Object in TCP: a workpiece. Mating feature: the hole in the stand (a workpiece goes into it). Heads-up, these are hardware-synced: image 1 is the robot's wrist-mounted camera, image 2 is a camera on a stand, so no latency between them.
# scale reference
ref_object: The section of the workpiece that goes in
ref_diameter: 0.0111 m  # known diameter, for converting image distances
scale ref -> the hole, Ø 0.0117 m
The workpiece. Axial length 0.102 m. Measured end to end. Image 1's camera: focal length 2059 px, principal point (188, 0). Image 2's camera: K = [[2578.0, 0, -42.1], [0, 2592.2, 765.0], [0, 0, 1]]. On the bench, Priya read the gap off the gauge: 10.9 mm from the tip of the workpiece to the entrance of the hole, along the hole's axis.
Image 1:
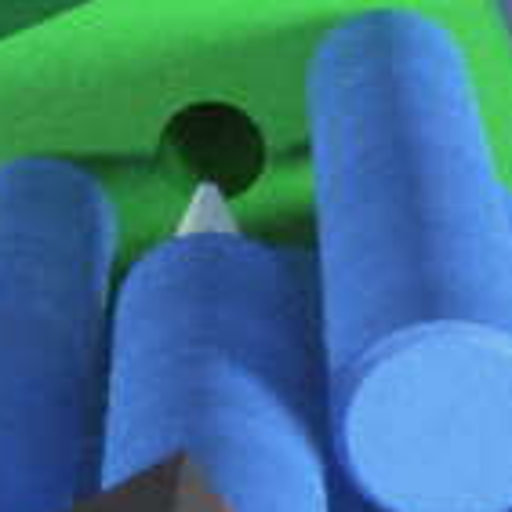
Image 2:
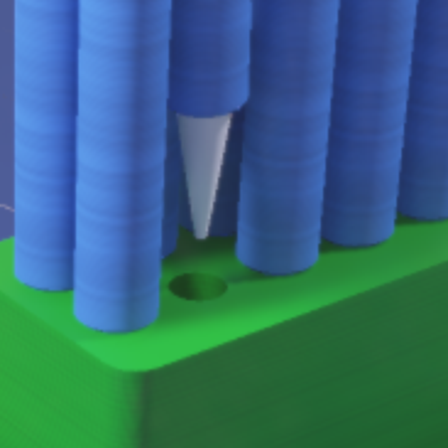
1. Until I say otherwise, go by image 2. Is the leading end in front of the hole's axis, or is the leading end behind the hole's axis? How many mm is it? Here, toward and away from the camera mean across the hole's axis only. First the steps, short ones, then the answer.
Image 2: leading end at (200, 235), hole at (197, 286)
Image 1: leading end at (207, 193), hole at (211, 152)
Let g be the gap along the axis, d the offset away from image 2's camera, and s the offset to the right in image 2
s ≈ 0.1 mm
In image 2 it looks 9.7 mm out along the axis: 0.88 g + 0.47 d = 9.7
In image 1 it looks 4.1 mm out along the axis: 0.37 g + 0.91 d - 0.19 s = 4.1
Solving: g = 11.0 mm, d = 0.1 mm
=> Behind, 0.1 mm
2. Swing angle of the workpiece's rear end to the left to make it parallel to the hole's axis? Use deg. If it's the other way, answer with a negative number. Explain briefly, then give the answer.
Leading end at (200, 235)
30 mm back along its center line: (204, 91)
If it were straight, that would be at (208, 89)
The difference has a component of 4.0 px to the left
At about 5.36 px/mm, that's 4.0 / 5.36 = 0.7 mm
Its rear end leans asin(0.7 / 30) = 1° that way, so its leading end points to the right
=> -1
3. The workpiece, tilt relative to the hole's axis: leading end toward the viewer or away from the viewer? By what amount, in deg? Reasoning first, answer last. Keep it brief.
If it were straight, the workpiece would be seen about 63° from end-on
It's seen about 61° from end-on
Its rear end leans 63 - 61 = 2° toward the viewer, so its leading end points away from the viewer
=> Away, 2 degrees
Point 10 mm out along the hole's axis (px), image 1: (209, 188)
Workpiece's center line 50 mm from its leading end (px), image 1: (211, 433)
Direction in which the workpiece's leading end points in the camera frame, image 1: [0.00, -0.28, 0.96]
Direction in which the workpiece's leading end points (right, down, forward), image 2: [0.04, 0.77, 0.64]
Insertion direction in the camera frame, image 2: [0.01, 0.78, 0.63]
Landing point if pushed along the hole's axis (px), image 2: (198, 286)
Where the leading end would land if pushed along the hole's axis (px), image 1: (210, 153)
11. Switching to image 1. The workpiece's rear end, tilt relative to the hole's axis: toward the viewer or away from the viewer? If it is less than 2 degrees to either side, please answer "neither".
neither
